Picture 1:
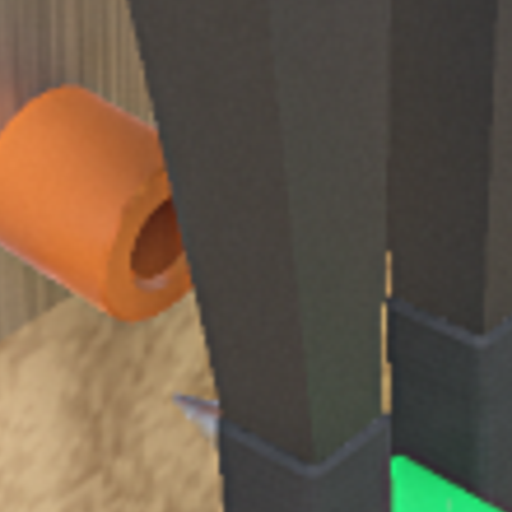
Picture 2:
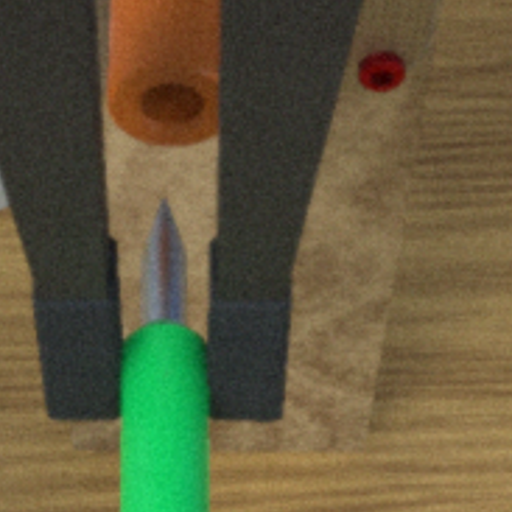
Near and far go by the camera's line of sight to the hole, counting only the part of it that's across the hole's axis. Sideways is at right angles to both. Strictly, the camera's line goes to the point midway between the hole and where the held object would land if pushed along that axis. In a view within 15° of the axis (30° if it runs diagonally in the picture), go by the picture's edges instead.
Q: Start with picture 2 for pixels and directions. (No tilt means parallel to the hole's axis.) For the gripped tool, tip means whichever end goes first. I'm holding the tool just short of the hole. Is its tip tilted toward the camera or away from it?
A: Away from the camera.

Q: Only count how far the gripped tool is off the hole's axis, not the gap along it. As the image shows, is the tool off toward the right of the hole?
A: No

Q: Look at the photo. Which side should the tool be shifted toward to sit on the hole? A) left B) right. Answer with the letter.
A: B

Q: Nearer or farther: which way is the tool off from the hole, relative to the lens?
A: Farther

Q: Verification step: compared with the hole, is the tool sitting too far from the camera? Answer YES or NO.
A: YES

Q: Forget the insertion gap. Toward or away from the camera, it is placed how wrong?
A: Too far away from the camera
